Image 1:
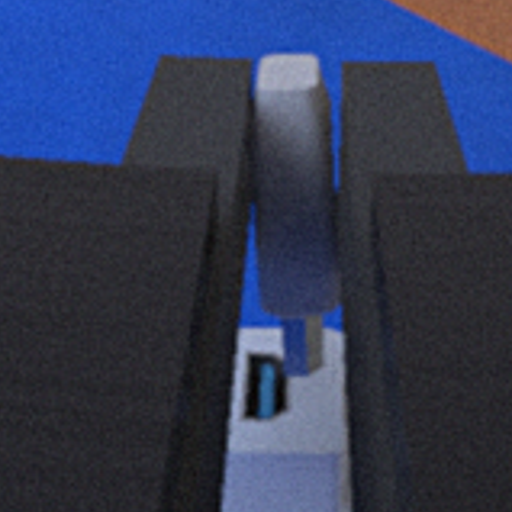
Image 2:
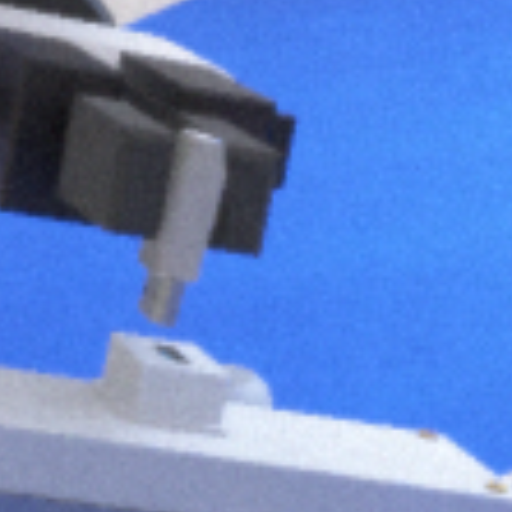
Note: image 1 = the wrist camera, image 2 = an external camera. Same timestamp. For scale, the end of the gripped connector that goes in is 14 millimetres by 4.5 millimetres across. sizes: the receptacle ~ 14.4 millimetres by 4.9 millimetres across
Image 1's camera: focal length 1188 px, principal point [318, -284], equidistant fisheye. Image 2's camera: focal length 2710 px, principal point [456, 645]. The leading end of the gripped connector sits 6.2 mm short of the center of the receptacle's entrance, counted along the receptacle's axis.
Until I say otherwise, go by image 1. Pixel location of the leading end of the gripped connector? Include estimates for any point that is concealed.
[304, 345]

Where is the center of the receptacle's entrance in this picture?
[266, 385]

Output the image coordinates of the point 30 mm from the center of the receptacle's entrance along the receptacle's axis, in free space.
[266, 168]

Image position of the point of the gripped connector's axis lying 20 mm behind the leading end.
[295, 200]

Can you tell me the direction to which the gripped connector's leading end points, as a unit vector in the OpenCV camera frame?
[0.05, 1.00, 0.05]

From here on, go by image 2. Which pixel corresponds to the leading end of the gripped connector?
[154, 318]

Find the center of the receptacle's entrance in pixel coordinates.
[170, 353]

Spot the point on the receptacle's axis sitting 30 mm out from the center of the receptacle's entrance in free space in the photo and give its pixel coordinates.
[202, 200]

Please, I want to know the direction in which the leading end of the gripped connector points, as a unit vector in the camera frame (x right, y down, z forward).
[-0.28, 0.93, 0.23]

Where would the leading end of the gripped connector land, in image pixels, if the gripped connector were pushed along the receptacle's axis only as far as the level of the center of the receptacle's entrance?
[147, 349]

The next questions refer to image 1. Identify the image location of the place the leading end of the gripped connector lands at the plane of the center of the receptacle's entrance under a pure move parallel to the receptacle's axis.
[304, 387]

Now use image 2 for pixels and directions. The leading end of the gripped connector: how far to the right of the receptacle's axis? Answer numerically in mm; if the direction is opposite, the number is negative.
-4.4

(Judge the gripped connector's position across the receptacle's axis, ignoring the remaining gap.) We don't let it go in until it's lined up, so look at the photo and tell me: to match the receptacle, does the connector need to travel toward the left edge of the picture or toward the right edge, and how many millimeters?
Toward the right edge, 4.4 mm

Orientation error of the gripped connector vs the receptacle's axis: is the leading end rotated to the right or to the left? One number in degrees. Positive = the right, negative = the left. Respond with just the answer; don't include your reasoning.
-3

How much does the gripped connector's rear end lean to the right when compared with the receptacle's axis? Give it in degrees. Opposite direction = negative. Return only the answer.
3

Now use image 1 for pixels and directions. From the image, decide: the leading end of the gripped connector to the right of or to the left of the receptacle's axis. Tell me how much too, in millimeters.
4.5 mm right

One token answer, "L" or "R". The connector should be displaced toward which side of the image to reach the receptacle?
L
